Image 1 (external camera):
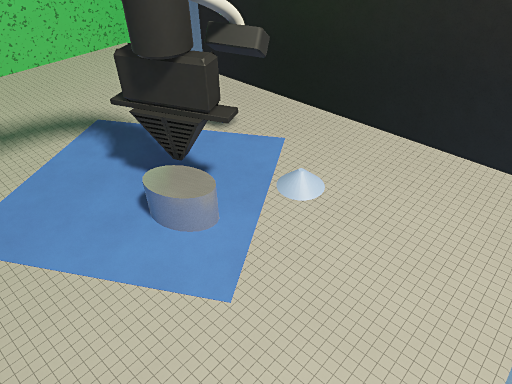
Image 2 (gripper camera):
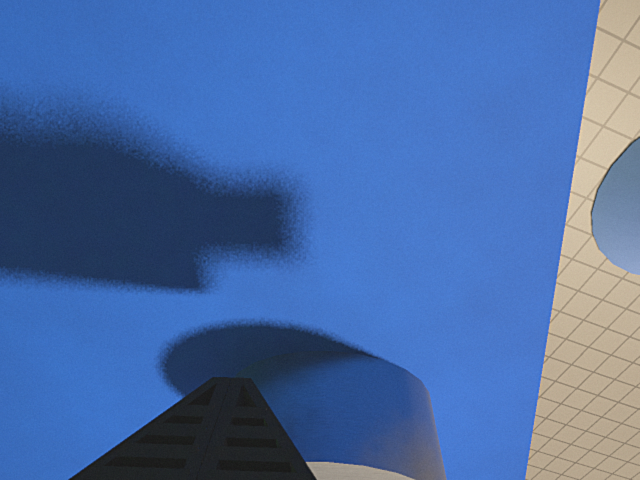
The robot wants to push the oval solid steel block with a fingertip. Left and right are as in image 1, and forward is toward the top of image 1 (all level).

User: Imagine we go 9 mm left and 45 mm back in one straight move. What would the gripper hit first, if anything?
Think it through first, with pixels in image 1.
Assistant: Path of the gripper's tip: (180, 156) to (164, 182)
Height above the table: 36 mm to 36 mm
After 15 mm, a finger hits the oval solid steel block at (177, 165).
Answer: The oval solid steel block
